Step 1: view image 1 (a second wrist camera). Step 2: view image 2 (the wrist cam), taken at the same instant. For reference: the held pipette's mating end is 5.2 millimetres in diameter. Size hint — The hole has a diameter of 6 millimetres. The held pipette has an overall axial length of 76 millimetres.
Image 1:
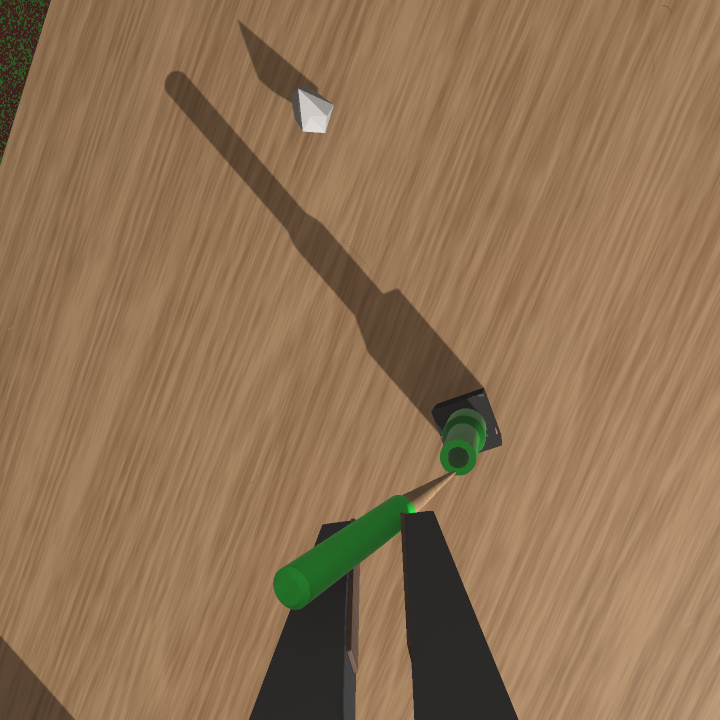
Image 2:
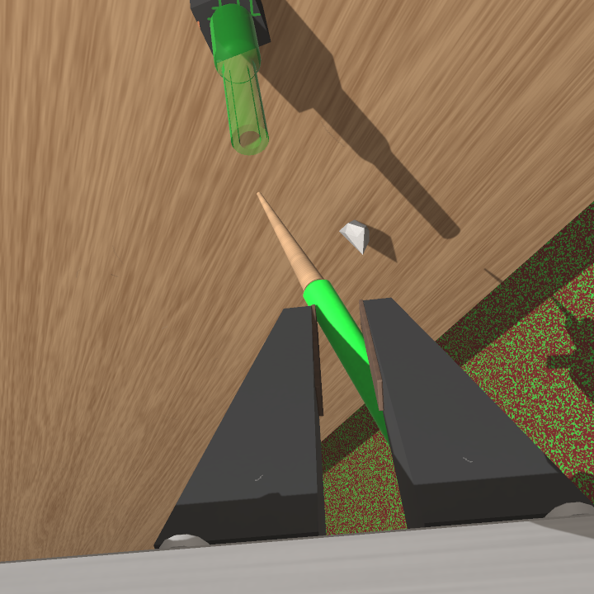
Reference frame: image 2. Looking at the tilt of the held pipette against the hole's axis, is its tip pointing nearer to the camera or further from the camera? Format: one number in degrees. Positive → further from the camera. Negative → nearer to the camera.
+1.0
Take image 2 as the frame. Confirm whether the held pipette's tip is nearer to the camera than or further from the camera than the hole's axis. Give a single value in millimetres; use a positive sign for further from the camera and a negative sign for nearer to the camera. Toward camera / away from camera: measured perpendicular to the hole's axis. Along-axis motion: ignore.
0.0
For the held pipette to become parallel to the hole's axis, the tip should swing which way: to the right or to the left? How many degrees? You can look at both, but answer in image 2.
right, 15.9°
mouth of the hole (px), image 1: (458, 457)
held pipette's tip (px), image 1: (453, 472)
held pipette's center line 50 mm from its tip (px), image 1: (364, 536)
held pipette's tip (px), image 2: (258, 193)
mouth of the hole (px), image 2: (250, 140)
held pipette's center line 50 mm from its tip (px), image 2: (353, 350)
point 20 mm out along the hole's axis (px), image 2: (258, 191)
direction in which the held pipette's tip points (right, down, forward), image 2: [-0.41, -0.73, 0.55]
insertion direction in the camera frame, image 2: [-0.15, -0.81, 0.57]
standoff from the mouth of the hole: 20.6 mm
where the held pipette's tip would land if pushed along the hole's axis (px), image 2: (250, 140)
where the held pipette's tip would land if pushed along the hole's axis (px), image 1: (457, 457)
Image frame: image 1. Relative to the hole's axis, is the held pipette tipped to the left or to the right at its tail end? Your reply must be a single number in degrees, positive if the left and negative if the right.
+15.7
